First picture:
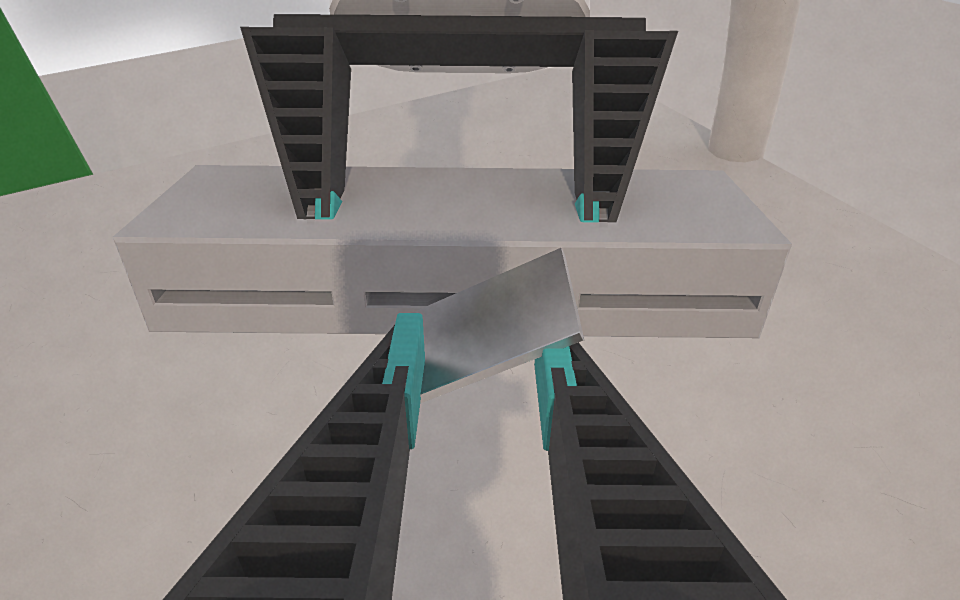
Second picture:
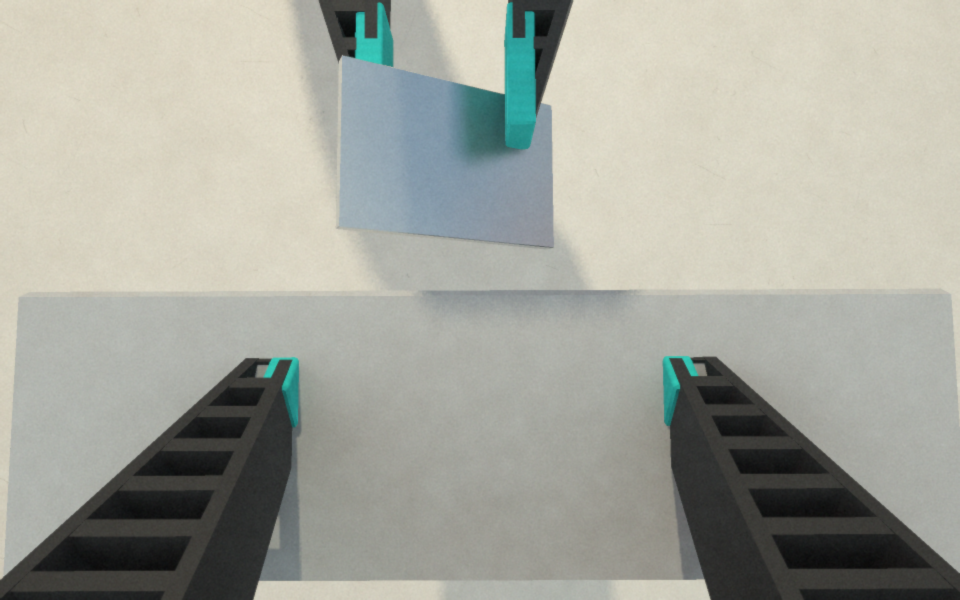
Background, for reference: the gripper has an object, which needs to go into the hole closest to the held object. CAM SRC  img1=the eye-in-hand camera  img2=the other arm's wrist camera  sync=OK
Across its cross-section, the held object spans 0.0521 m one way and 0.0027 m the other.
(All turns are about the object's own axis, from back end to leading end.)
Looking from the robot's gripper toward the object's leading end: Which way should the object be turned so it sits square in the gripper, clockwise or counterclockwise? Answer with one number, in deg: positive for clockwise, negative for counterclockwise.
28
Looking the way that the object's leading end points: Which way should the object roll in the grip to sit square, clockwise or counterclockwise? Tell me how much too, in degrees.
Clockwise, 28 degrees
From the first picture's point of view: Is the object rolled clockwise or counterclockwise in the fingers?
Counterclockwise
